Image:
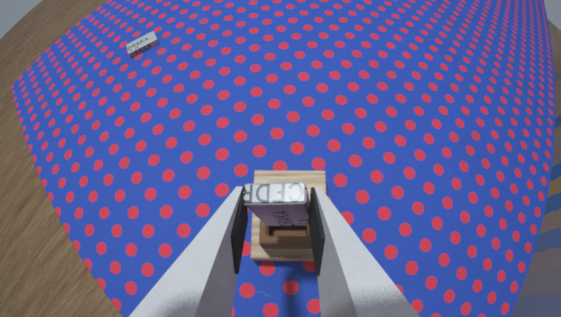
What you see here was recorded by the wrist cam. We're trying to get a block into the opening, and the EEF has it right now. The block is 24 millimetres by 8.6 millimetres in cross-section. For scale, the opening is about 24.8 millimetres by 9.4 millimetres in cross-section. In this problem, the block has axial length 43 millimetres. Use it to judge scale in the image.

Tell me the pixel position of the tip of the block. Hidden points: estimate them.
[288, 217]
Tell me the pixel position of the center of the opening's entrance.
[288, 228]
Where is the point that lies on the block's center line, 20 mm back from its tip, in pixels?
[282, 208]
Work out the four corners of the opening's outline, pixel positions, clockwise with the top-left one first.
[268, 220], [307, 221], [308, 235], [267, 235]
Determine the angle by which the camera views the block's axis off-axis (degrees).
14
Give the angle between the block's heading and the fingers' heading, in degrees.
48
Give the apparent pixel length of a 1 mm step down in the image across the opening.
1.6
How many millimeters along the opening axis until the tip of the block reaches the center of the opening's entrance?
Can't tell exactly from nearly end-on: roughly 27 to 45 mm. A side view would settle it.
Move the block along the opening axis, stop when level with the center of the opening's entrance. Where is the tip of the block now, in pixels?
[287, 228]
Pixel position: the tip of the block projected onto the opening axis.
[289, 218]
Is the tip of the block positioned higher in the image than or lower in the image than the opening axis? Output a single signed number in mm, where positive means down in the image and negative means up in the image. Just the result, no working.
-0.1
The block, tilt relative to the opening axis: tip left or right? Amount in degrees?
8 deg right
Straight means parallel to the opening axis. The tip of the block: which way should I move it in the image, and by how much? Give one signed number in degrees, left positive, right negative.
8°
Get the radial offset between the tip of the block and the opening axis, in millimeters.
0.3
